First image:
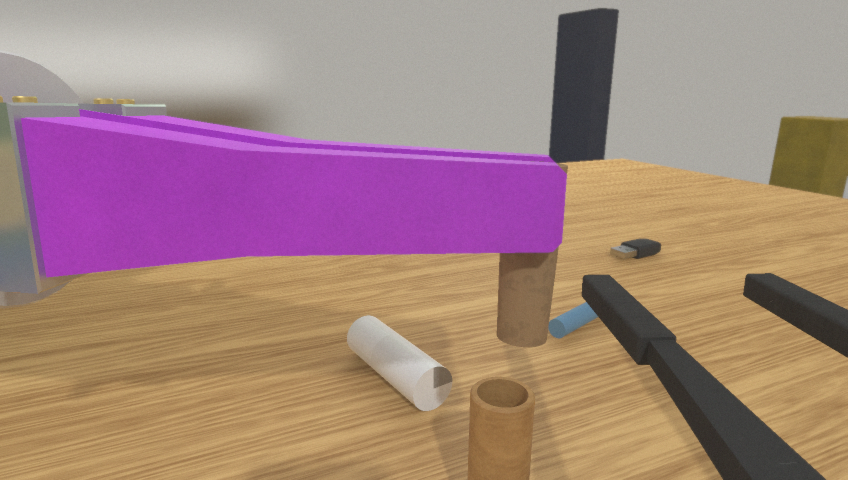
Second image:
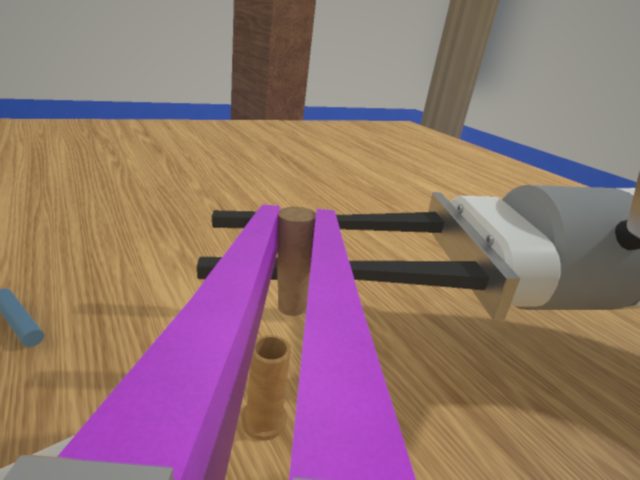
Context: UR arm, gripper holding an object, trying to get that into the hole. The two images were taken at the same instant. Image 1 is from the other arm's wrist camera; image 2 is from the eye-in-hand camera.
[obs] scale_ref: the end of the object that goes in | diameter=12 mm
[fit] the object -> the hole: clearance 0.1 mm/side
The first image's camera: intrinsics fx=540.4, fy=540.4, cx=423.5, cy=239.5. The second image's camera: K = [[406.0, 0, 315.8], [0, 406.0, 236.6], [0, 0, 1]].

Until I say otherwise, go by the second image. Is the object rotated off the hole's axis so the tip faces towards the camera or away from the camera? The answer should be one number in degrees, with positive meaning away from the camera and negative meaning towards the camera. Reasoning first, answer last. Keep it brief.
Tip at [292, 306]
30 mm back along its center line: [296, 234]
If it were straight, that would be at [301, 236]
The difference has a component of 1.0 px away from the camera
At about 1.36 px/mm, that's 1.0 / 1.36 = 0.7 mm
Its upper end leans asin(0.7 / 30) = 1° that way, so its tip points towards the camera
Answer: -1
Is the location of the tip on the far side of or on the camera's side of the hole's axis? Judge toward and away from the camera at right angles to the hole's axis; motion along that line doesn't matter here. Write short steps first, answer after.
The second image: tip at [292, 306], hole at [271, 347]
The first image: tip at [521, 336], hole at [502, 392]
Let g be the gap along the axis, d the offset away from the second image's camera, and s the offset to the right in the second image
s ≈ 6.3 mm
In the second image it looks 15.2 mm out along the axis: 0.73 g + 0.68 d - 0.02 s = 15.2
In the first image it looks 3.5 mm across the axis (right is positive): 1.0 d + 0.07 s = 3.5
Solving: g = 18.1 mm, d = 3.1 mm
Answer: far side
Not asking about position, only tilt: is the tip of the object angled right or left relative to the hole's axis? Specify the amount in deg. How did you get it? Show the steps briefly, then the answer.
Tip at [292, 306]
30 mm back along its center line: [296, 234]
If it were straight, that would be at [301, 236]
The difference has a component of 5.0 px left
At about 2.95 px/mm, that's 5.0 / 2.95 = 1.7 mm
Its upper end leans asin(1.7 / 30) = 3° that way, so its tip points right
Answer: right, 3 deg
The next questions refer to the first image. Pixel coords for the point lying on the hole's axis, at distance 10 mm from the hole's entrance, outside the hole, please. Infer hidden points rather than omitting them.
[504, 355]
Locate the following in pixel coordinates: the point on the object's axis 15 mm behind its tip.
[526, 271]
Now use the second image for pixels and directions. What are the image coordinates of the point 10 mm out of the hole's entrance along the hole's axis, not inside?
[273, 327]
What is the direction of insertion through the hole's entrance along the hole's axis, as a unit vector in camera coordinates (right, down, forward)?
[-0.13, 0.88, 0.46]
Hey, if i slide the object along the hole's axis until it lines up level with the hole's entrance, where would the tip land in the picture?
[287, 343]
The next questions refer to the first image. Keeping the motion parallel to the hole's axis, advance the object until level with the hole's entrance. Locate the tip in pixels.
[517, 408]
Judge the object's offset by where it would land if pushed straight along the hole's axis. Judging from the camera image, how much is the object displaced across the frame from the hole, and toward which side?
3.6 mm toward the right
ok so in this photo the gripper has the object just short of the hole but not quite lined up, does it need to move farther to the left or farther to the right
farther to the left
